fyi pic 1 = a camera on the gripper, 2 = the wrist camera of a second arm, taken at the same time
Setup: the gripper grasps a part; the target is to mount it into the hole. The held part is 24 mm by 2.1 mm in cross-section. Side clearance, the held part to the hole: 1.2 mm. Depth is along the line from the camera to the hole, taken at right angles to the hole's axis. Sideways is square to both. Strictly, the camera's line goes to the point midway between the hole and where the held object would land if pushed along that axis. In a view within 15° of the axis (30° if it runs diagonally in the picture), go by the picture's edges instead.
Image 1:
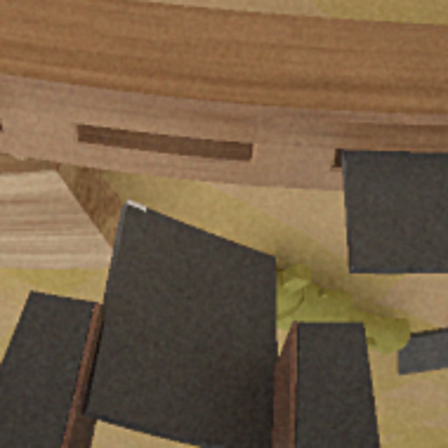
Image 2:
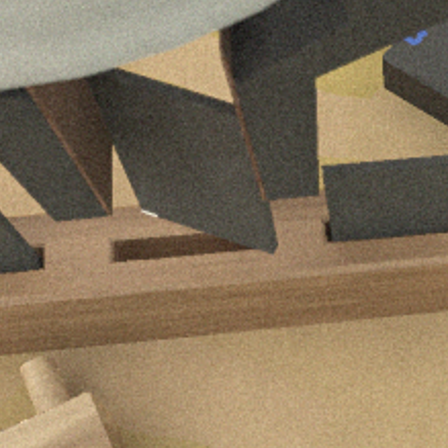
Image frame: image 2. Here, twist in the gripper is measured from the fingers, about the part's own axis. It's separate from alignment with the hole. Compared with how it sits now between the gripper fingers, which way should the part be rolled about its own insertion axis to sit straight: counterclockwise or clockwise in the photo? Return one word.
counterclockwise

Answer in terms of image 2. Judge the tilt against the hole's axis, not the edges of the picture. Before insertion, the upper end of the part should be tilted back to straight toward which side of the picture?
Left

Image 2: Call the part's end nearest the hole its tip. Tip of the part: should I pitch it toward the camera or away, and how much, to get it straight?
Away, 4°

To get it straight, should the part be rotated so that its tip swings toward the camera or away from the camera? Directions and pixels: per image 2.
Away from the camera

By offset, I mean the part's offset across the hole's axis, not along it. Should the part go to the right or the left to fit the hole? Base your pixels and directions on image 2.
It should go to the left.

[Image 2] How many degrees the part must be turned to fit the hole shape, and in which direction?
26° counterclockwise

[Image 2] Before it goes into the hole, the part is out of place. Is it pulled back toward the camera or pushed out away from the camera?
Pulled back

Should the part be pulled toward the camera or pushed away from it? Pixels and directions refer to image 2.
pushed
